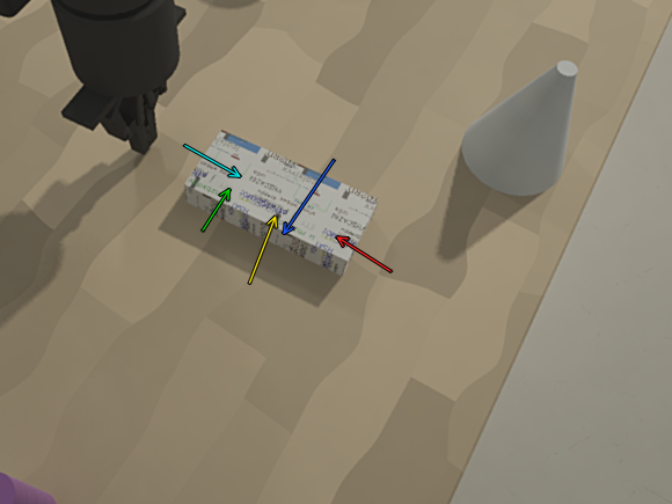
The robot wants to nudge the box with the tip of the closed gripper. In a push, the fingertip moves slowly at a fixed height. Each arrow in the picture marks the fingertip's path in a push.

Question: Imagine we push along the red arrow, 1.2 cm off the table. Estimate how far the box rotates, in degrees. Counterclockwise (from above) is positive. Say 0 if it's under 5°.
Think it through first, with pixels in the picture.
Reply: The push goes from [390, 271] to [337, 237].
In the picture, it goes mostly left.
The center of mass is at [280, 200].
The push's line passes through the center of mass.
Pushing left, through the center of mass, slides it with almost no turn.
Answer: 0
